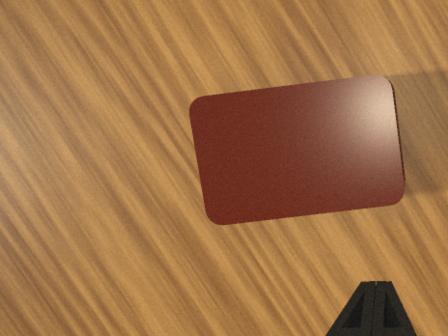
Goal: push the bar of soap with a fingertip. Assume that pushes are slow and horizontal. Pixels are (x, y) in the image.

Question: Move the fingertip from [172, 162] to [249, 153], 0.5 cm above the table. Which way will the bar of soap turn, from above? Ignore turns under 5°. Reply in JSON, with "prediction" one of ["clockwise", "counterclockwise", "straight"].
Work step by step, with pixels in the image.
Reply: In the image, it goes mostly right.
The center of mass is at [303, 148]. Projected to the push's height, it's at [307, 146].
The push's line passes through the center of mass.
Pushing right, through the center of mass, slides it with almost no turn.
Answer: {"prediction": "straight"}
